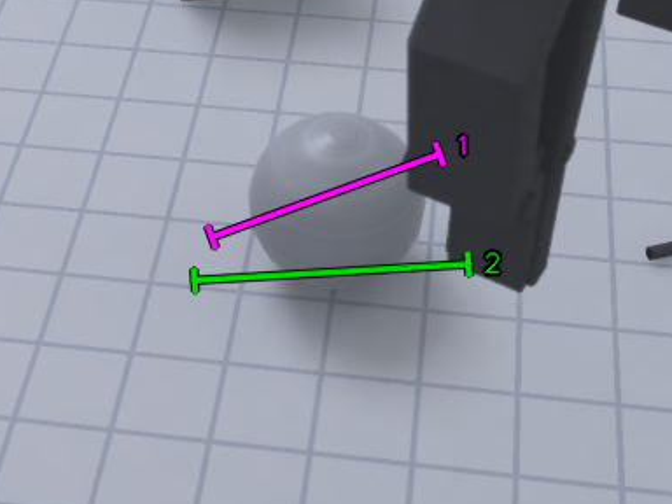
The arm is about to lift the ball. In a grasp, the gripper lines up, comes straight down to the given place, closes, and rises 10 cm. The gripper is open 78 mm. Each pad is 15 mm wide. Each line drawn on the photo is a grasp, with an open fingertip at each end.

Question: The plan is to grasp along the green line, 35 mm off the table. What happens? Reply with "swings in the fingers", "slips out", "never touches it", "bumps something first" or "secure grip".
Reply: never touches it
